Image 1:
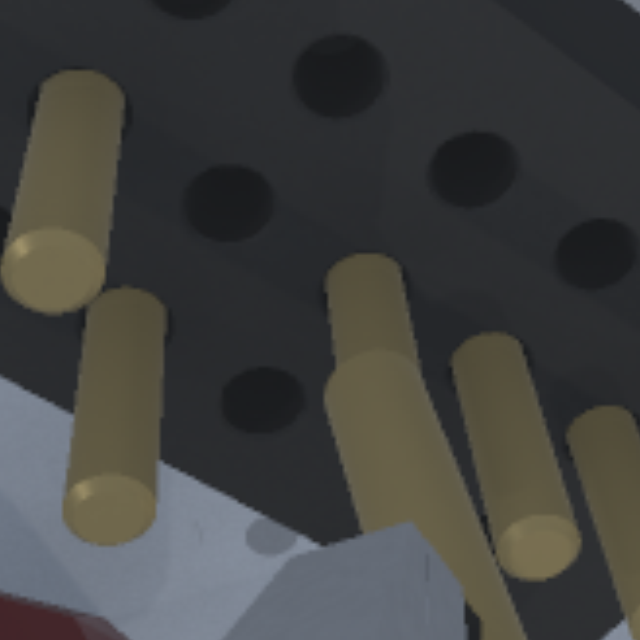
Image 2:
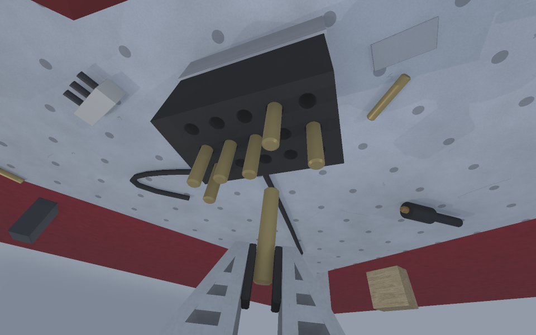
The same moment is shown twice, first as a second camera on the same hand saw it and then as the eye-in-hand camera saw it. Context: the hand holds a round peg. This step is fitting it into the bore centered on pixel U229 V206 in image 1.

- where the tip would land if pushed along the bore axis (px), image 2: (275, 147)
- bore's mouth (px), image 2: (283, 134)
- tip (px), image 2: (271, 189)
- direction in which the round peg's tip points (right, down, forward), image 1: [-0.26, -0.39, 0.88]
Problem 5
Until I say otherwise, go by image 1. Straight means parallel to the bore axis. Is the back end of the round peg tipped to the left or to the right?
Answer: right
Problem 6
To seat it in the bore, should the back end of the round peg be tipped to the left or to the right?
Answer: left
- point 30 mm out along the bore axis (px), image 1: (235, 478)
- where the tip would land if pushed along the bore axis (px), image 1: (340, 184)
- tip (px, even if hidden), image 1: (371, 385)
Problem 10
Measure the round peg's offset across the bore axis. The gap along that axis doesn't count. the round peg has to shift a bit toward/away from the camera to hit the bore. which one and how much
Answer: away, 1 mm
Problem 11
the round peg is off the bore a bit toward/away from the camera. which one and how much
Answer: toward, 1 mm
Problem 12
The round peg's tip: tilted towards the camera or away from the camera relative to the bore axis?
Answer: away
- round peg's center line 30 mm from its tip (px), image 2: (263, 274)
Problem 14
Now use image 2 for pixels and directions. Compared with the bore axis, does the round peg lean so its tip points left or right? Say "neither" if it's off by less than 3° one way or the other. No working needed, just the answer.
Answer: neither
